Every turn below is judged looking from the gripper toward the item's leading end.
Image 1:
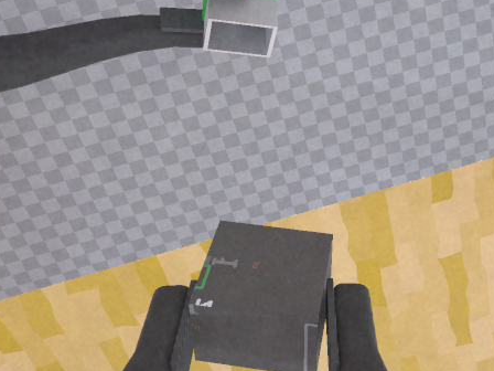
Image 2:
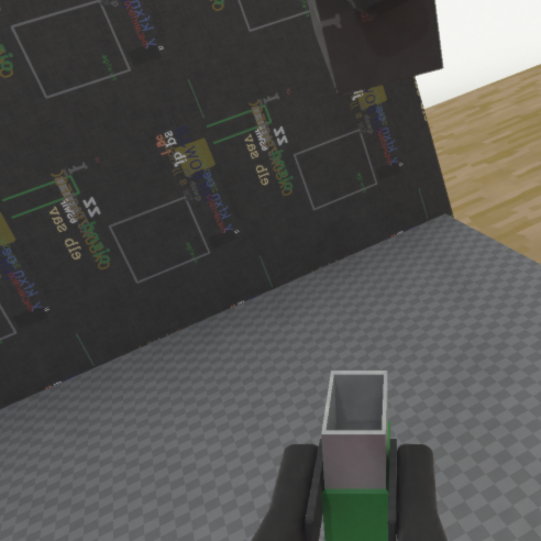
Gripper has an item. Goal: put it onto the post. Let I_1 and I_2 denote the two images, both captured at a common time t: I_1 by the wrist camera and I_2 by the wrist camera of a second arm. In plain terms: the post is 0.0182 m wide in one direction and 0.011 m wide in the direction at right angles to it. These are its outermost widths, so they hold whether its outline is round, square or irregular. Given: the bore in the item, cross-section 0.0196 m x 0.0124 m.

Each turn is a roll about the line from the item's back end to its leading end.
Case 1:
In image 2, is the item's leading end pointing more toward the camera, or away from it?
away
